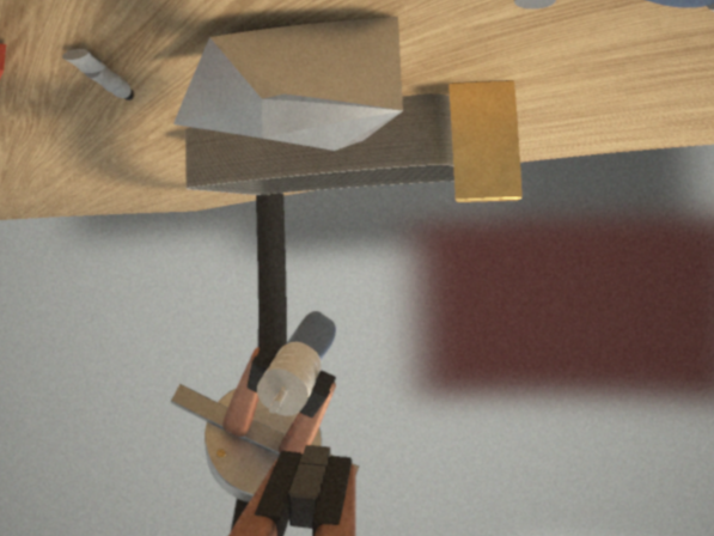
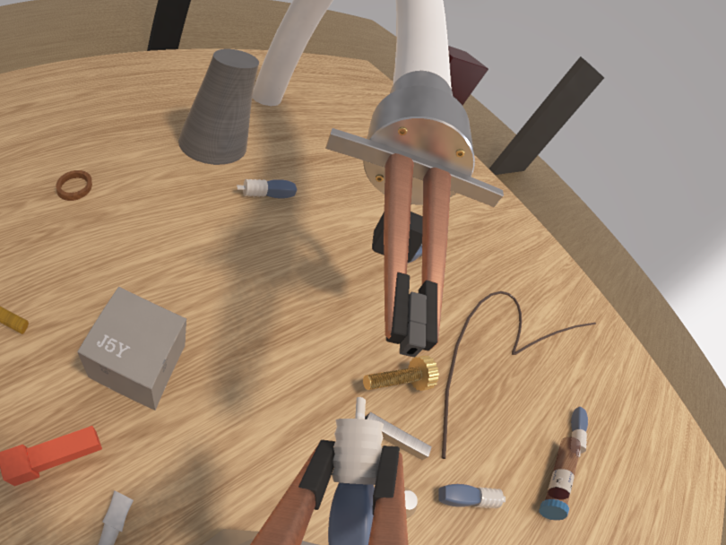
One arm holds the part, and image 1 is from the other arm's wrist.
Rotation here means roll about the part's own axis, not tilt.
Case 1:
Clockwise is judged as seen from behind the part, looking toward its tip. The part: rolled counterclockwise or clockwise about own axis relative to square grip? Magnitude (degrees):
9 degrees counterclockwise

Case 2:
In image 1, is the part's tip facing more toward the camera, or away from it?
toward
